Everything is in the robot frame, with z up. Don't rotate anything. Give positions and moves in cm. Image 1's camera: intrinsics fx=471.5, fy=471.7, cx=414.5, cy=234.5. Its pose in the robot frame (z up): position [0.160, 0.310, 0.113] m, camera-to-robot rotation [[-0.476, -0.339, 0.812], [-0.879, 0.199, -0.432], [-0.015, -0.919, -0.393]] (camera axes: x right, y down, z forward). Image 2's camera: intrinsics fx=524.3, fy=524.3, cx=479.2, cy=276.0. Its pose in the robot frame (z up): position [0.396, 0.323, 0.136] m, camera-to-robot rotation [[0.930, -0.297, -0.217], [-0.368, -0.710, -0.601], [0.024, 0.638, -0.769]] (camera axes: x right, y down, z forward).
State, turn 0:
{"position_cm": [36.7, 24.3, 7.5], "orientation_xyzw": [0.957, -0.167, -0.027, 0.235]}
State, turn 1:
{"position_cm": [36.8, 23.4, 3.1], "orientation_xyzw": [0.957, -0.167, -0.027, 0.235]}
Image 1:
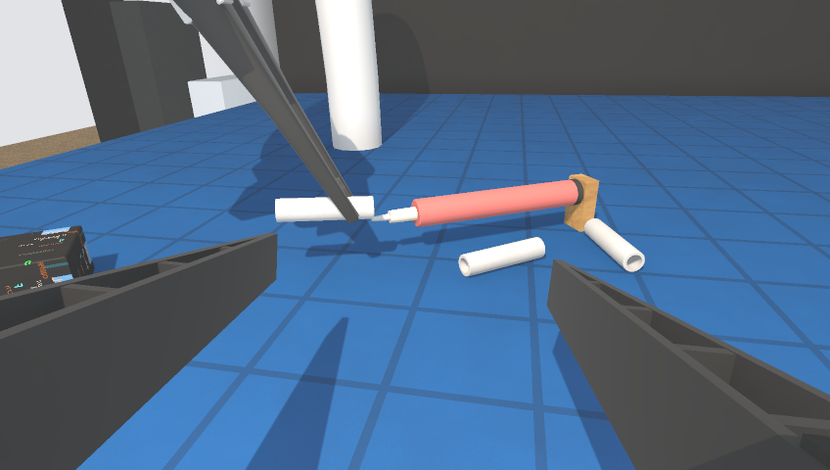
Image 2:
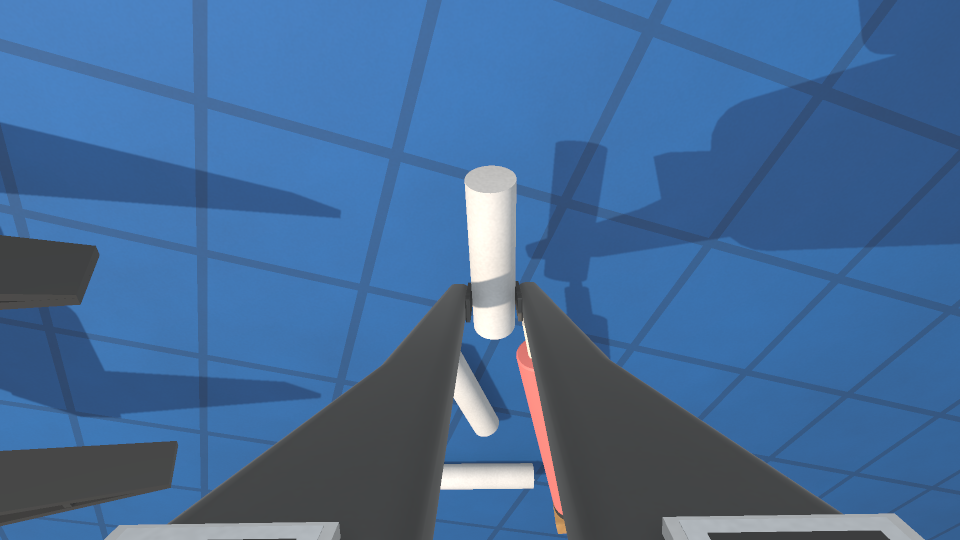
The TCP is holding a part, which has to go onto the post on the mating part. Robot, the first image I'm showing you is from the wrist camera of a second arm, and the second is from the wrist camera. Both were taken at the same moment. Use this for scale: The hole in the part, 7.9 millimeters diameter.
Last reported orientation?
[0.957, -0.167, -0.027, 0.235]
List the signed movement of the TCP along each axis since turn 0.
[0.1, -0.9, -4.4]
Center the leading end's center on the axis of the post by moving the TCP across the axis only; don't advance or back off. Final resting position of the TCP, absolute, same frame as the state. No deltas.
[37.8, 23.2, 2.1]
